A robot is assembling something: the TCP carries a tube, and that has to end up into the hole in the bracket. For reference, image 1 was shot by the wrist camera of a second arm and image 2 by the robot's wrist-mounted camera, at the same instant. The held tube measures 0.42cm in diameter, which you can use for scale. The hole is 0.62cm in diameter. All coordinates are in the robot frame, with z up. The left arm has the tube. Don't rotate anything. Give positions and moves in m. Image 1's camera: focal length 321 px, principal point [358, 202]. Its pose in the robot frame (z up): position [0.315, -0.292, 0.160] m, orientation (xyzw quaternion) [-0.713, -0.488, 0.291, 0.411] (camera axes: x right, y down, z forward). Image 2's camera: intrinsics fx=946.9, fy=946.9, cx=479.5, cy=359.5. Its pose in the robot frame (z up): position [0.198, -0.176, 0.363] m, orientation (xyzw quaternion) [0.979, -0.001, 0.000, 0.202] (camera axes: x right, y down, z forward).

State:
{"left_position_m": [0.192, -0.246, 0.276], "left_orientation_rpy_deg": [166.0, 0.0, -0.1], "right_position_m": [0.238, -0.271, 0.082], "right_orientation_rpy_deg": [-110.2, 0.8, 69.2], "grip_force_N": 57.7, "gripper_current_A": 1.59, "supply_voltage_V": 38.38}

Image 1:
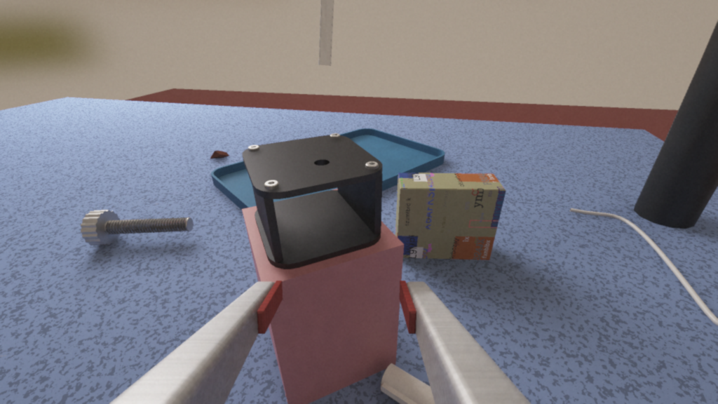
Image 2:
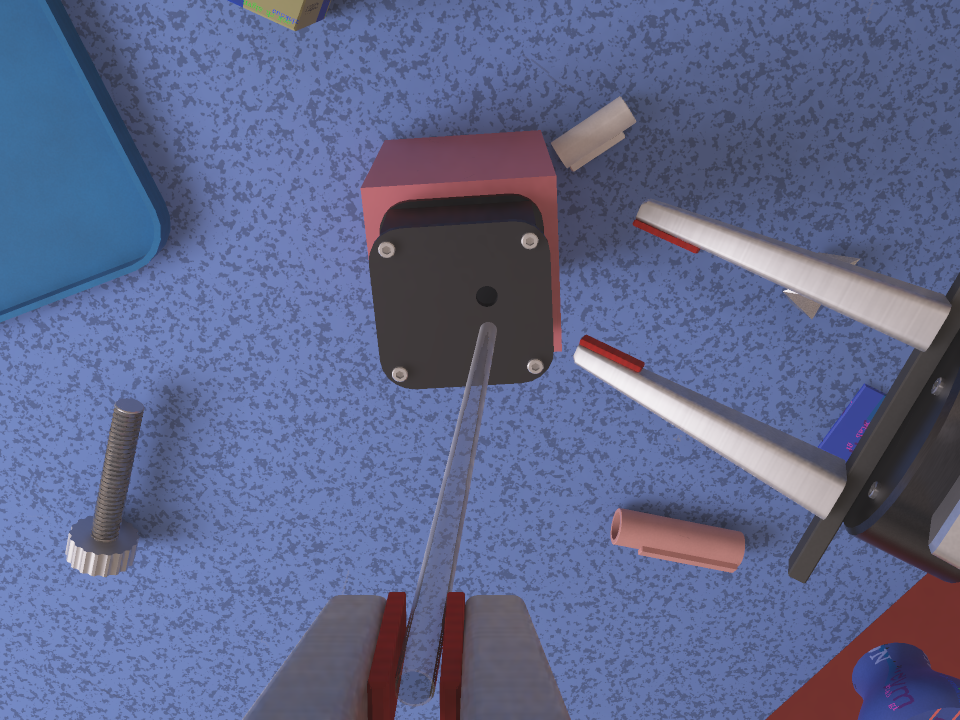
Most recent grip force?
57.7 N

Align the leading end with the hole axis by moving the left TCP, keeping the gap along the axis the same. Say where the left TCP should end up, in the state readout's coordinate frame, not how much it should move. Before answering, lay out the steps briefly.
Now at [0.192, -0.246, 0.276]
Move by [0.000, -0.004, 0.000]
x: 0.192 + 0.000 = 0.192
y: -0.246 - 0.004 = -0.250
z: 0.276 + 0.000 = 0.276
So: [0.192, -0.250, 0.276]
